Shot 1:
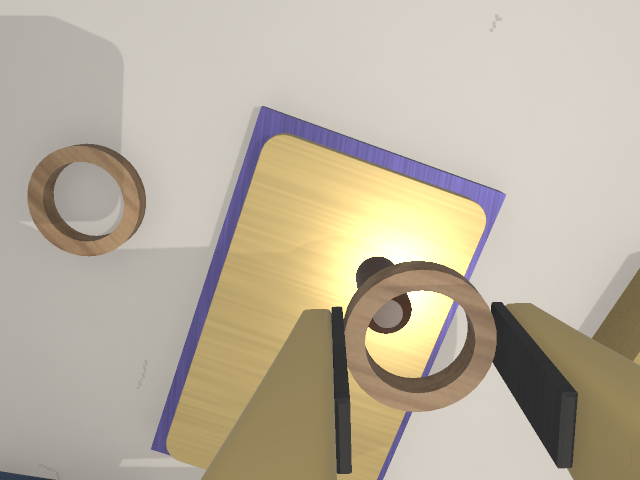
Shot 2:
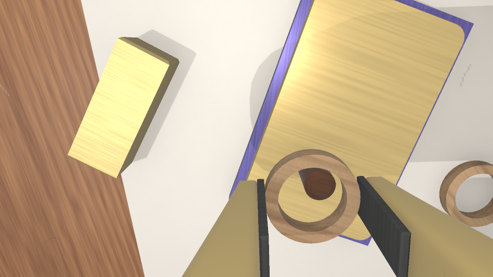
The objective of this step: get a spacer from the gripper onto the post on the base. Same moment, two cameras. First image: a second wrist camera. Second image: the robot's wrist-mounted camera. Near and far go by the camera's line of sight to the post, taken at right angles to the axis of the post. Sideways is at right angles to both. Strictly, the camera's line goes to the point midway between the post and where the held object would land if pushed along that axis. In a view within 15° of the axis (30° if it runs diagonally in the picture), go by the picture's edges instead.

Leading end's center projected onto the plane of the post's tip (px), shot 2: (306, 185)
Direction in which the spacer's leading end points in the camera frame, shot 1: [0.01, -0.24, 0.97]
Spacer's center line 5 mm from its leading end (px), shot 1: (419, 341)
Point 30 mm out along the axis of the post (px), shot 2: (344, 236)
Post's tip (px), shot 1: (387, 313)
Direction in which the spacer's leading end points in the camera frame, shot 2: [0.01, -0.24, 0.97]
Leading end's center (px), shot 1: (415, 330)
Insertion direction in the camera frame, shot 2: [0.01, -0.24, 0.97]
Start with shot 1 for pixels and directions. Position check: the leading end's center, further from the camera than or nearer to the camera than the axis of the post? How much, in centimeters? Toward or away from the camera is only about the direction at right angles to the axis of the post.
Further, 0.23 cm
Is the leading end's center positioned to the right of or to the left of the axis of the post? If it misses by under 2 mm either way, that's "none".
Right
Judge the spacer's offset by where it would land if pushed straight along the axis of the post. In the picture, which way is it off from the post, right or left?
right
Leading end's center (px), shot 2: (309, 192)
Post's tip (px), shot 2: (321, 187)
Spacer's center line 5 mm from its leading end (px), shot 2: (312, 199)
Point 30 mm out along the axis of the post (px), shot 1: (408, 388)
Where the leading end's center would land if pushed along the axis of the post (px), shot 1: (410, 318)
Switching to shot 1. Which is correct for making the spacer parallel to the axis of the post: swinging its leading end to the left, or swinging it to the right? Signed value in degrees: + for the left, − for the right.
0
